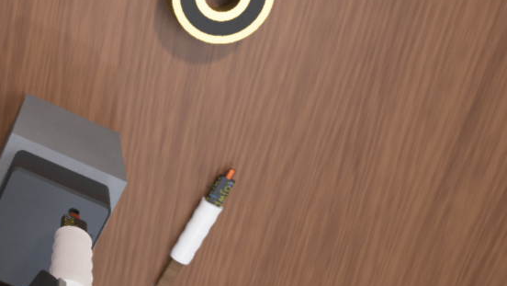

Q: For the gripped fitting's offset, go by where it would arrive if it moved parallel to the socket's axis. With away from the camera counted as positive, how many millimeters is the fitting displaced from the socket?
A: -8.3 mm
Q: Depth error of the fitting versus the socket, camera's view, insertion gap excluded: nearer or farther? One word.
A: nearer
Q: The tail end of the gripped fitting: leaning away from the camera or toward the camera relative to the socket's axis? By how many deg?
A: 5 degrees toward
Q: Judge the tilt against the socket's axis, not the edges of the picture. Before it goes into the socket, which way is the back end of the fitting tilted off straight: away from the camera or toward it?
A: The back end is tilted 5° toward the camera.
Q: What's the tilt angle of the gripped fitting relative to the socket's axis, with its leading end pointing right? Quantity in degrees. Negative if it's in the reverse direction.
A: 0
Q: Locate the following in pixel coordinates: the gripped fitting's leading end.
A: (74, 217)
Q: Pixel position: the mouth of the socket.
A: (73, 212)
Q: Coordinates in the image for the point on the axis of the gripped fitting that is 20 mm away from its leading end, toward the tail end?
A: (73, 241)
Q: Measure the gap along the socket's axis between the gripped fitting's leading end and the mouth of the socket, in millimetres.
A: 21.4
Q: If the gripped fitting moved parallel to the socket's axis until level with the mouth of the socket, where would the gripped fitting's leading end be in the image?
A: (75, 190)
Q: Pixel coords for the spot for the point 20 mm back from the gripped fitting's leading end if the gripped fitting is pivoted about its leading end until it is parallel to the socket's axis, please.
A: (73, 247)
